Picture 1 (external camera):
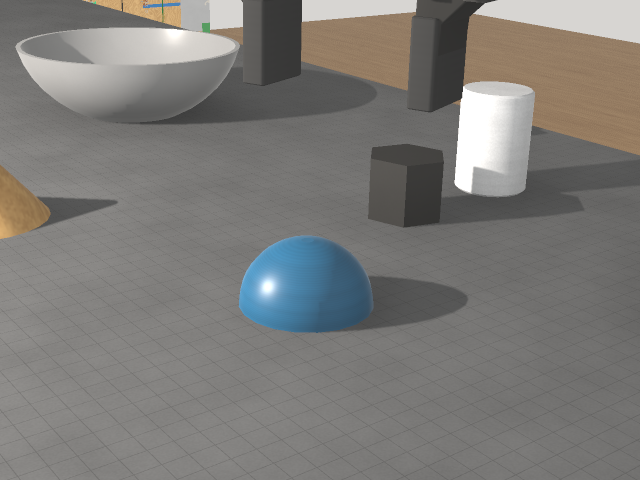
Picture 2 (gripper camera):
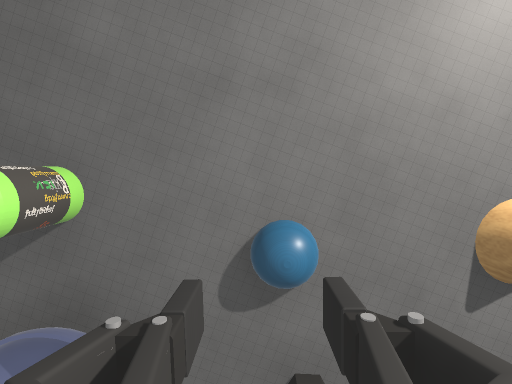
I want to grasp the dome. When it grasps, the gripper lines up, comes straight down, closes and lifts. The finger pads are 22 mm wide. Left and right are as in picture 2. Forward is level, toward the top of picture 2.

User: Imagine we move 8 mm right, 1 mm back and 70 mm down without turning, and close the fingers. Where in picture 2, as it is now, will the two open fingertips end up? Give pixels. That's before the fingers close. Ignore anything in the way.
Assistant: (235, 259) and (312, 258)

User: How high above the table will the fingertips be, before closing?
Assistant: 16 mm

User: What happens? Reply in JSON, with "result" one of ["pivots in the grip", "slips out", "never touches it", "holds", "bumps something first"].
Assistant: {"result": "bumps something first"}

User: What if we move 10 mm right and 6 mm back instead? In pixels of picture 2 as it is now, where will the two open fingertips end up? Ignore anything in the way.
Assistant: (225, 318) and (344, 316)

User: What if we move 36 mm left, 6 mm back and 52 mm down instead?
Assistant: (164, 275) and (248, 273)

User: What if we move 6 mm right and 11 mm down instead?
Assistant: (220, 295) and (330, 293)

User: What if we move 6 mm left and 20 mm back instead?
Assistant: (191, 347) and (309, 345)

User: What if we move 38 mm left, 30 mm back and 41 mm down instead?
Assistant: (156, 320) and (244, 319)

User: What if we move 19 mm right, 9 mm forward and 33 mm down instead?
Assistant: (246, 262) and (342, 260)

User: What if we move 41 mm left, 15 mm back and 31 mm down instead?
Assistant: (144, 305) and (239, 303)
